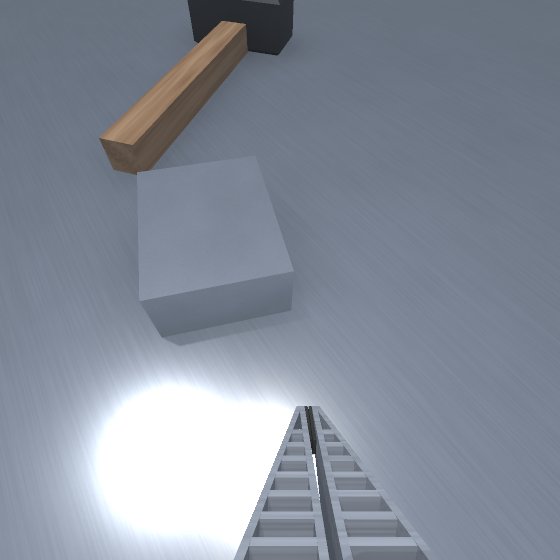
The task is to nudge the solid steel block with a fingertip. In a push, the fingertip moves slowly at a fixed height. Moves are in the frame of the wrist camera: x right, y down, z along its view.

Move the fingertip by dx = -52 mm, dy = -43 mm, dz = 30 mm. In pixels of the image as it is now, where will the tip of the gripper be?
(172, 276)

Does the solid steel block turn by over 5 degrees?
Yes
